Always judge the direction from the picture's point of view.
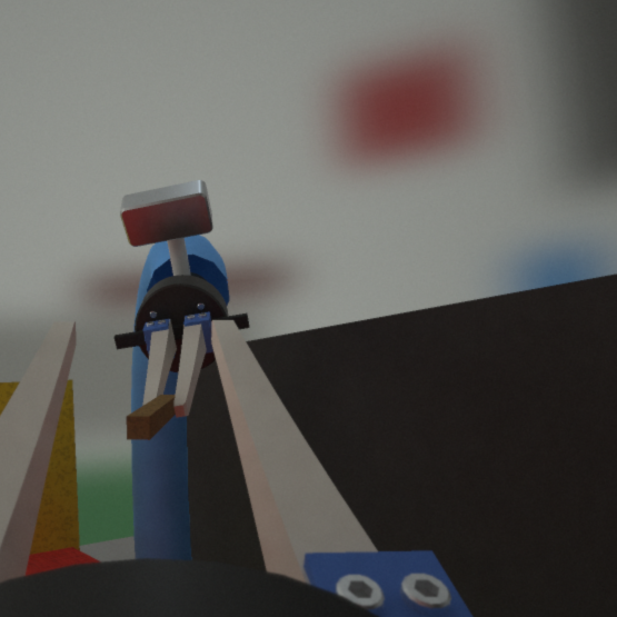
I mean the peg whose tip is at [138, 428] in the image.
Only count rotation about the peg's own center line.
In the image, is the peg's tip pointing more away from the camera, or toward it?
Toward
